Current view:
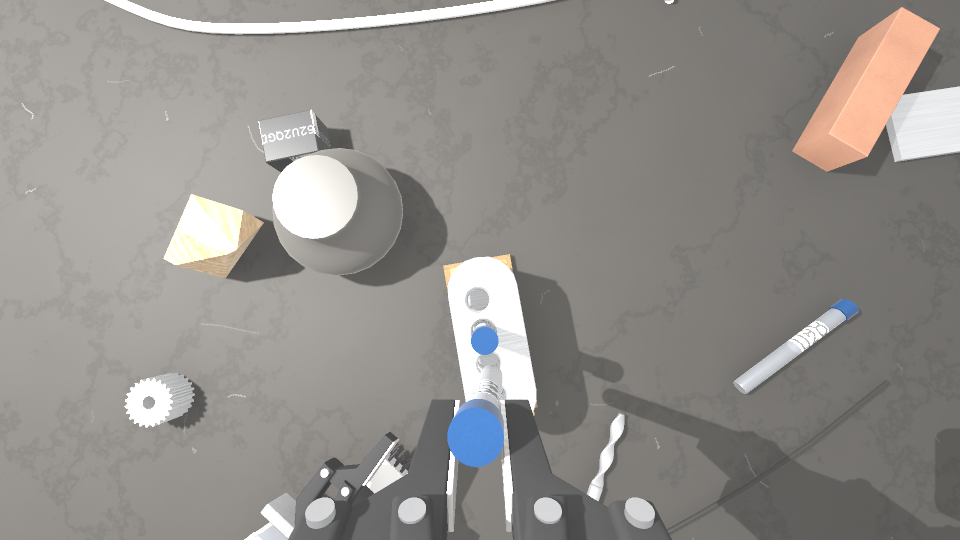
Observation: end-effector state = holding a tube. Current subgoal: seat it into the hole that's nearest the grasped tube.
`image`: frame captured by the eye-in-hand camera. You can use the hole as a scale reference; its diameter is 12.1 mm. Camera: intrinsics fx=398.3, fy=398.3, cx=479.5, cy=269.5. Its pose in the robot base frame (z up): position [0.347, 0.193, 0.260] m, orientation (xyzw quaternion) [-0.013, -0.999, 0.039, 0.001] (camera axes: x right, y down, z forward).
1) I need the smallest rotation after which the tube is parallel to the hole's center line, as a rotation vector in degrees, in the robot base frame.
[-3, -4, 0]

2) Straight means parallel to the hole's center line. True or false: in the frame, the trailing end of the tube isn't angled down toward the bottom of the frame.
True

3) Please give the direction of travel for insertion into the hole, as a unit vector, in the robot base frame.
[0.00, 0.00, -1.00]

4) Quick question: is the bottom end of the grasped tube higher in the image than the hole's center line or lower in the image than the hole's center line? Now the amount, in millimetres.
1.9 mm higher

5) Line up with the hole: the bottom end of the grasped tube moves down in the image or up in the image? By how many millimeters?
1.9 mm down

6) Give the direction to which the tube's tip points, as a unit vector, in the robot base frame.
[-0.06, 0.05, -1.00]

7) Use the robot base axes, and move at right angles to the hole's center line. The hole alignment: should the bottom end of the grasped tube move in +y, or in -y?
+y

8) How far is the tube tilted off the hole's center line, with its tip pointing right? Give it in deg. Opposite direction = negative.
3.7

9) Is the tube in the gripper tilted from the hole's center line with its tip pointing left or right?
Right
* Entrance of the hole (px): [489, 364]
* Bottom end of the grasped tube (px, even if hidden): [491, 375]
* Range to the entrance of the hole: 21.6 cm
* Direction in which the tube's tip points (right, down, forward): [0.06, 0.13, 0.99]

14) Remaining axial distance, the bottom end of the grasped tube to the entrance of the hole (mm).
Unclear from nearly end-on: probably 30 to 53 mm. A look from the side would help.
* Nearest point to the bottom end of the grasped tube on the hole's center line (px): [491, 380]
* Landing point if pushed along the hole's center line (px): [489, 360]
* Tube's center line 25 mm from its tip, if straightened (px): [493, 388]
